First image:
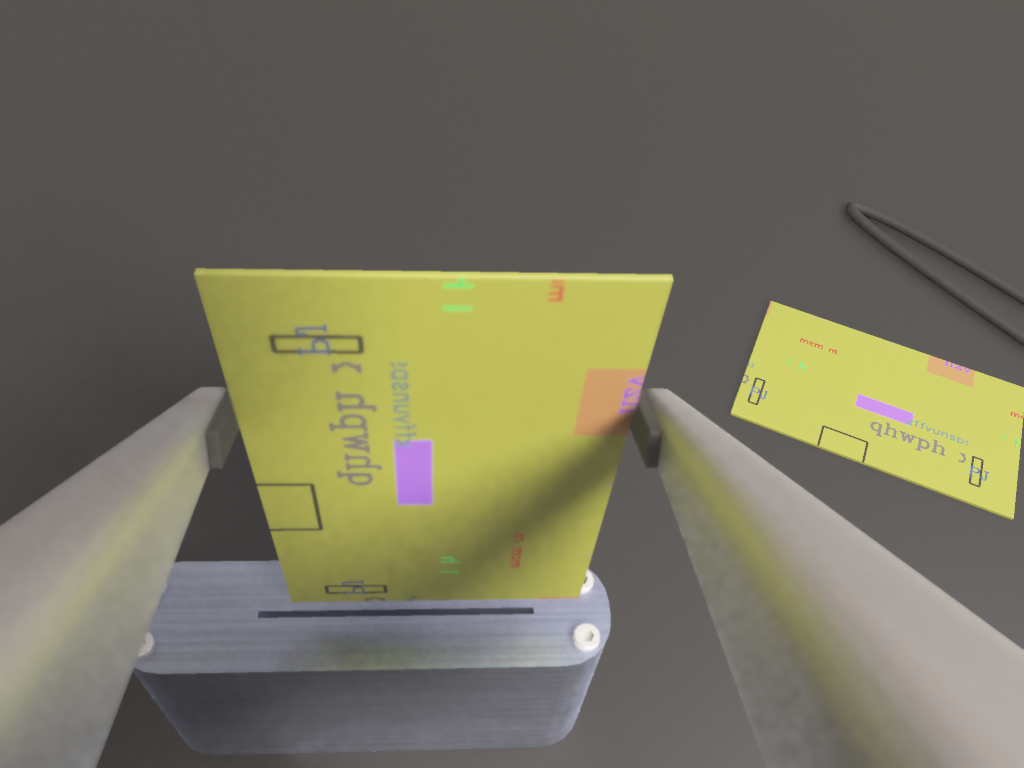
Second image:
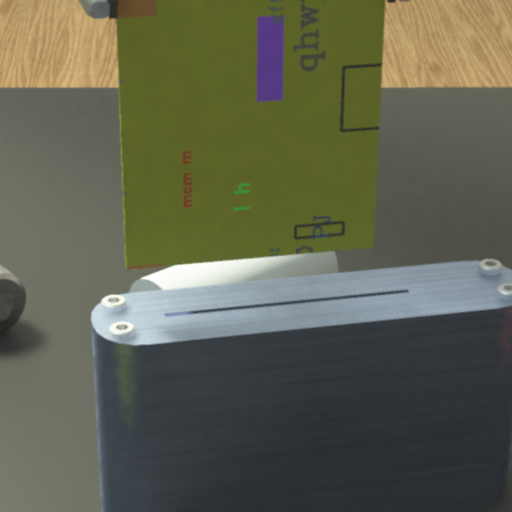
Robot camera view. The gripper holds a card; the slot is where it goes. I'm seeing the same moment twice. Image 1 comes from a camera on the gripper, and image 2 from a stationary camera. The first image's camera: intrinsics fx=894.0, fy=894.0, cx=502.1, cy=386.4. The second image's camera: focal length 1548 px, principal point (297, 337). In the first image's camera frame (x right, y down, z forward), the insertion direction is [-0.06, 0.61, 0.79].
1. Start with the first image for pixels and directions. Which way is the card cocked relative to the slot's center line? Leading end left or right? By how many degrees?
0.0°

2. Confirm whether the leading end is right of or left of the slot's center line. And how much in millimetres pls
Right, 7.7 mm

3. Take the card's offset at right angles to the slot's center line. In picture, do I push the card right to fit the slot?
No

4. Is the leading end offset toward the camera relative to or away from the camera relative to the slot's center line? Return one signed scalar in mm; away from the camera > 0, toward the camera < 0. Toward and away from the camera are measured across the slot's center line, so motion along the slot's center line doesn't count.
-2.4

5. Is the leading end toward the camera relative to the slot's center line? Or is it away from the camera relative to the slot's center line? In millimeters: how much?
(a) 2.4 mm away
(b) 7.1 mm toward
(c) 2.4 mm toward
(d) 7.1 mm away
c
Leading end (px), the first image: (437, 598)
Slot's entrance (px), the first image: (397, 612)
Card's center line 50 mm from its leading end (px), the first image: (437, 450)
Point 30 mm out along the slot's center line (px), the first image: (391, 540)
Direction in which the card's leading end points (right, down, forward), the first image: [-0.06, 0.61, 0.79]
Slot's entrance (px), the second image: (288, 302)
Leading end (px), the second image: (251, 258)
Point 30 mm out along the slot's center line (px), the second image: (291, 175)
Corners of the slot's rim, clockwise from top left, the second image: (168, 313), (403, 289), (405, 292), (169, 316)
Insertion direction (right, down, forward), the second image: [-0.02, 0.87, 0.49]
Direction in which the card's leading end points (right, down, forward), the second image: [-0.02, 0.87, 0.49]
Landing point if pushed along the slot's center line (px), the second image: (251, 302)
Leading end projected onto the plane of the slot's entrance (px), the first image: (437, 621)

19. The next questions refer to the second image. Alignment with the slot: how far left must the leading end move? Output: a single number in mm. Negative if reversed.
-8.1

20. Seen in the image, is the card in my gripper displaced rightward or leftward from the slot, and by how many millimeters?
Leftward, 8.1 mm
